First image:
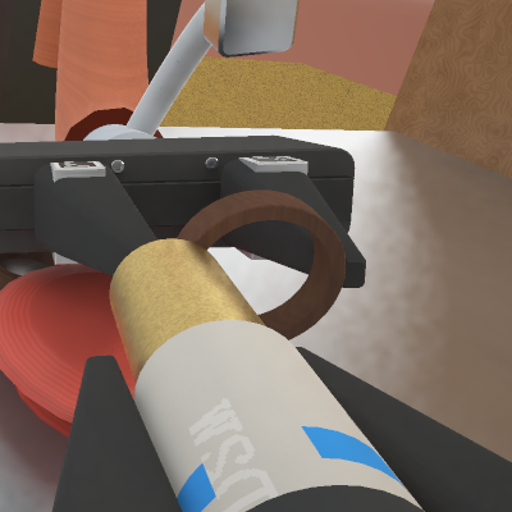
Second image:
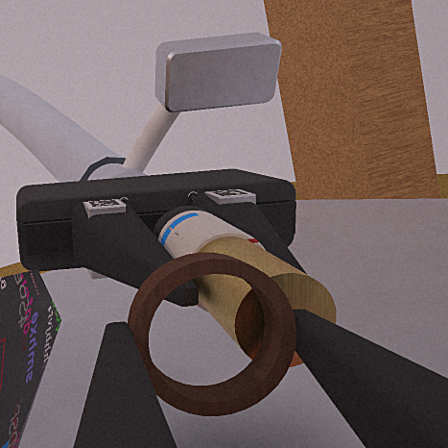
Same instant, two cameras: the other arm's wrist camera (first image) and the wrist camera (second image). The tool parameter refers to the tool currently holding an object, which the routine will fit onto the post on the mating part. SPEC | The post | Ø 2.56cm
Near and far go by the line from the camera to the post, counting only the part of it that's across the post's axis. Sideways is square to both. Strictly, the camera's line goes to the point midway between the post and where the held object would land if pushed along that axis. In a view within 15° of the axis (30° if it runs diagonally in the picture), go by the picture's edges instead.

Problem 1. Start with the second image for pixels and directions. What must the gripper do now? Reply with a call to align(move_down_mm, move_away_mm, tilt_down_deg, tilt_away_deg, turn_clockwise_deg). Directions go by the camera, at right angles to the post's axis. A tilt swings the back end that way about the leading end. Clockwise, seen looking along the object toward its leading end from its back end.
align(-15.3, 15.0, 3, 4, 0)
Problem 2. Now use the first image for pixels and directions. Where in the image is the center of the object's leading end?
(260,281)
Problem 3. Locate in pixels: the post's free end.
(166,291)
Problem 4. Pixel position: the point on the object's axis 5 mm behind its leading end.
(252,270)
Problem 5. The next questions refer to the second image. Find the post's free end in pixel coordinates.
(285,321)
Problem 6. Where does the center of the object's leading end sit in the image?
(202,326)
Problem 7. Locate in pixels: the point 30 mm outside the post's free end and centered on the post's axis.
(365,387)
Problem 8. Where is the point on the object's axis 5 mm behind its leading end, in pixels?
(209,334)
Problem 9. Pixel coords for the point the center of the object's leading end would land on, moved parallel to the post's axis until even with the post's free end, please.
(200,323)
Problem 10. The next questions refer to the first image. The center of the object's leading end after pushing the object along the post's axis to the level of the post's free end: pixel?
(263,285)
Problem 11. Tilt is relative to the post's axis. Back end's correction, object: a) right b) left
b
